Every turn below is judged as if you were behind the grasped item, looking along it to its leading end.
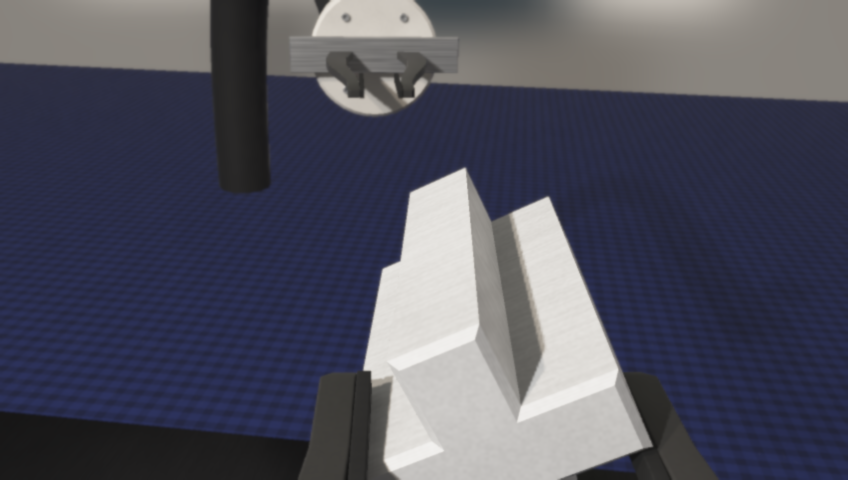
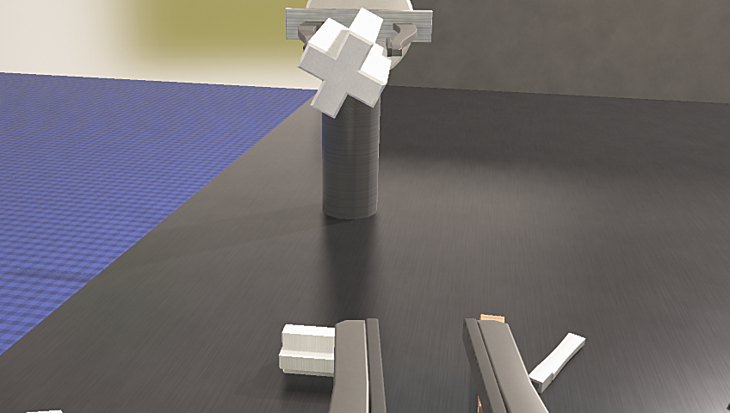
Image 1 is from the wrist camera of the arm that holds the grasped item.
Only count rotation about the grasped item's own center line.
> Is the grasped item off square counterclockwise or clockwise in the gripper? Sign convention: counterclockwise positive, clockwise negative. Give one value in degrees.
26.8
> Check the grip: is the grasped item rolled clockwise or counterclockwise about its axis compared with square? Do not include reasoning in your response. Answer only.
counterclockwise
